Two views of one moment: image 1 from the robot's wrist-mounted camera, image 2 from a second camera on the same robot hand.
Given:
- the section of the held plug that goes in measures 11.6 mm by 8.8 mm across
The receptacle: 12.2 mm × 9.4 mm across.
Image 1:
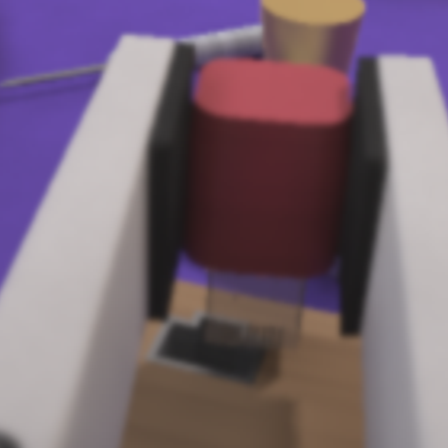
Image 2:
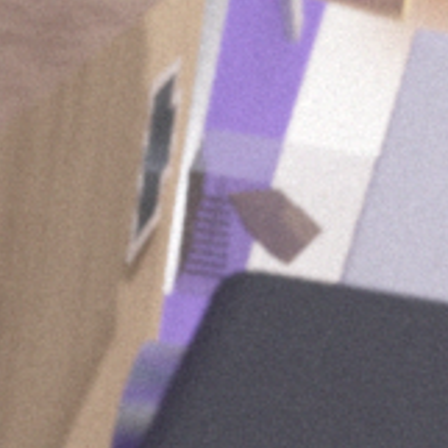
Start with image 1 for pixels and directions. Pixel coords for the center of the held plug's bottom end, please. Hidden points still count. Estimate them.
(252, 330)
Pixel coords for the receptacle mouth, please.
(208, 349)
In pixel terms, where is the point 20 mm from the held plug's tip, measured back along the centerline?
(263, 208)
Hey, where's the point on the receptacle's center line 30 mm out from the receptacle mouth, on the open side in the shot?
(220, 159)
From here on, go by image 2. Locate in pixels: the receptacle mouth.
(154, 155)
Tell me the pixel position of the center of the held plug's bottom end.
(190, 209)
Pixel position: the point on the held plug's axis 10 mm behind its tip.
(311, 229)
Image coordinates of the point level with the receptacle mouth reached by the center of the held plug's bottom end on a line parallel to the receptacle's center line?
(154, 203)
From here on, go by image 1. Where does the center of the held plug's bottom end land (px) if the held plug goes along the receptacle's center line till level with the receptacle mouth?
(250, 346)
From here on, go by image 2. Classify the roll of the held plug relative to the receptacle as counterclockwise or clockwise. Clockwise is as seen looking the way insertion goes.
Counterclockwise
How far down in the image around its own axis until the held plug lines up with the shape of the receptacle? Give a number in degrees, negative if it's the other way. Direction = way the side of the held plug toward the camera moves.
-12
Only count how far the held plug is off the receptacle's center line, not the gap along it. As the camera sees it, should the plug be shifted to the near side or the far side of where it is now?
the near side
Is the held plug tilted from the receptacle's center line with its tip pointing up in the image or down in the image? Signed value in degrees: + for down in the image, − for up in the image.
0
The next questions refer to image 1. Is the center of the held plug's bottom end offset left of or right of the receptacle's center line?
Right
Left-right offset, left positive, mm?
-5.4 mm
